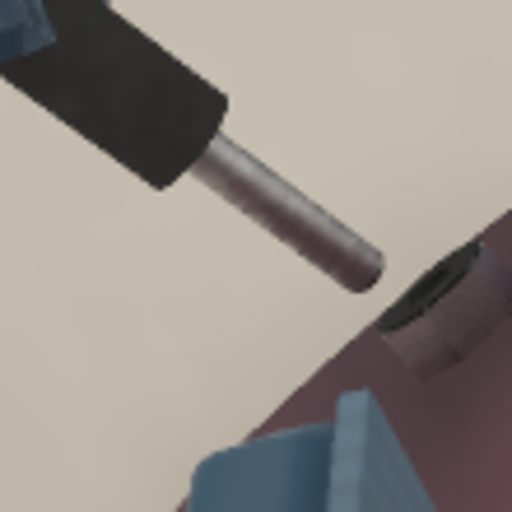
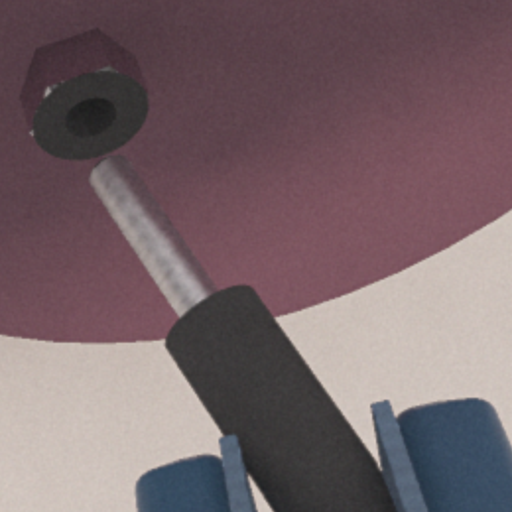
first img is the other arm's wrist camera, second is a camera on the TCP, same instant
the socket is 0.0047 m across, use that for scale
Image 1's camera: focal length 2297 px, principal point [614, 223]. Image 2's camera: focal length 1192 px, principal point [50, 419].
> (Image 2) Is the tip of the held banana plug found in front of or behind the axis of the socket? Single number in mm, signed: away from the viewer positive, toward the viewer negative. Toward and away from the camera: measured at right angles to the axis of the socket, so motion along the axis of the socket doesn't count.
+3.1

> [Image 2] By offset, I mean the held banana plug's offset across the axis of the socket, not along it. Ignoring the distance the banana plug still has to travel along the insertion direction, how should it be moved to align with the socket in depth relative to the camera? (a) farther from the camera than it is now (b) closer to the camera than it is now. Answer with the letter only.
b

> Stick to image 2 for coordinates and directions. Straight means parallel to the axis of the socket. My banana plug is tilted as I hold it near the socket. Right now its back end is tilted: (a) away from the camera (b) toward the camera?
a

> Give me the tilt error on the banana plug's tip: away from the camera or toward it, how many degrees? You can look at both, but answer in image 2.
Toward the camera, 7°

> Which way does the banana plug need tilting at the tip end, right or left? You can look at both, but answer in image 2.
Right
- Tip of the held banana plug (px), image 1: [372, 277]
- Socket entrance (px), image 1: [430, 285]
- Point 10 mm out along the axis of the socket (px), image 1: [345, 189]
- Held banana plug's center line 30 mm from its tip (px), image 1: [60, 45]
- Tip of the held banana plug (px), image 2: [105, 166]
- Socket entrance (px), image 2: [90, 117]
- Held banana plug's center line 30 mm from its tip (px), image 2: [288, 434]
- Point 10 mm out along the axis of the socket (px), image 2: [118, 202]
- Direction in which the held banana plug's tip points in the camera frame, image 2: [-0.47, -0.79, 0.39]
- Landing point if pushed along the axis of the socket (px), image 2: [96, 140]
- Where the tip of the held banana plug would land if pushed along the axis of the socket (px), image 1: [400, 308]
